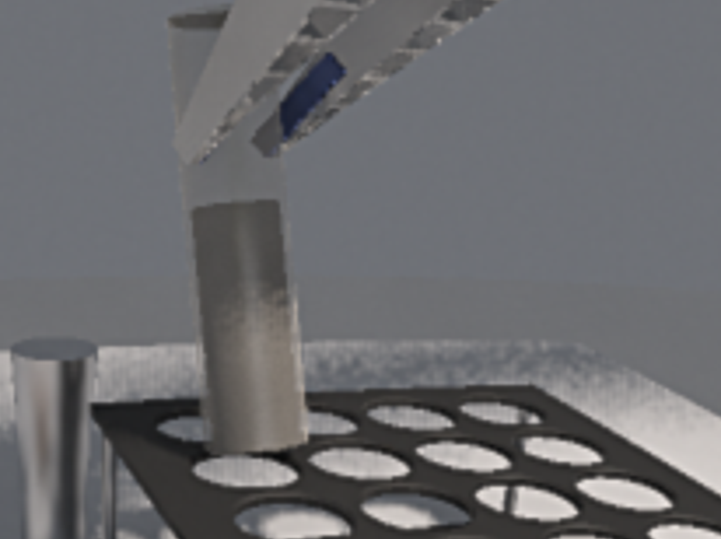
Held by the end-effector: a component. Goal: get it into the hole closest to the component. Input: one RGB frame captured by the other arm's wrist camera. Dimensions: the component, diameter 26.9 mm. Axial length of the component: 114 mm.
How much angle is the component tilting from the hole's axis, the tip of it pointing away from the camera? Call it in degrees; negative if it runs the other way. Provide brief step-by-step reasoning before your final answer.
If it were straight, the component would be seen about 70° from end-on
It's seen about 83° from end-on
Its back end leans 83 - 70 = 13° away from the camera, so its tip points toward the camera
Answer: -13

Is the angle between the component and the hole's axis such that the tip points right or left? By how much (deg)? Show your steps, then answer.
Tip at (257, 448)
50 mm back along its center line: (239, 256)
If it were straight, that would be at (271, 259)
The difference has a component of 32.4 px left
At about 3.98 px/mm, that's 32.4 / 3.98 = 8.1 mm
Its back end leans asin(8.1 / 50) = 9° that way, so its tip points right
Answer: Right, 9°
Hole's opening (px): (245, 465)
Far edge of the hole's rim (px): (247, 446)
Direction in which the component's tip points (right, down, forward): [0.09, 0.97, 0.22]
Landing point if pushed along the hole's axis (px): (256, 460)
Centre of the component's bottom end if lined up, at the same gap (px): (246, 452)
